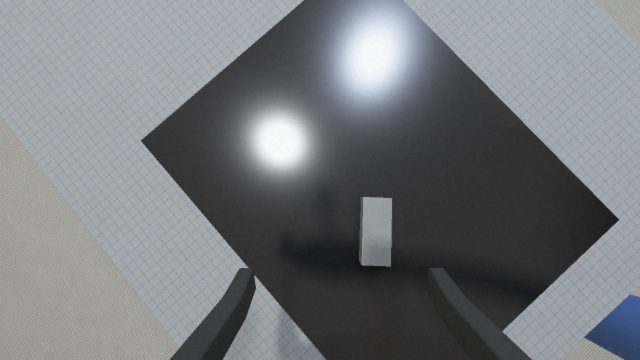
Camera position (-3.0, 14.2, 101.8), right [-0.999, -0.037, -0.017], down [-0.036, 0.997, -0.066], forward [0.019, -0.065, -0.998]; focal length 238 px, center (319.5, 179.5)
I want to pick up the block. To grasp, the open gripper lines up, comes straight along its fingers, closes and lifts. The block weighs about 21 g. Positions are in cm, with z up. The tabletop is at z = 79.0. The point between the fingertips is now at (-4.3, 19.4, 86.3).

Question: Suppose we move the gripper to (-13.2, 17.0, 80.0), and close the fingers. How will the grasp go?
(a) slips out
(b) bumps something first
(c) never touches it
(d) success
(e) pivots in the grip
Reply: b

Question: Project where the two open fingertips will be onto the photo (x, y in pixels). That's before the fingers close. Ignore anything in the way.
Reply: (374, 231) and (496, 231)

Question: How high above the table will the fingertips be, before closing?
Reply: 1.0 cm

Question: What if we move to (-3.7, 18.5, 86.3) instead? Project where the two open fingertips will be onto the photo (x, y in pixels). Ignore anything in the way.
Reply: (246, 263) and (418, 263)
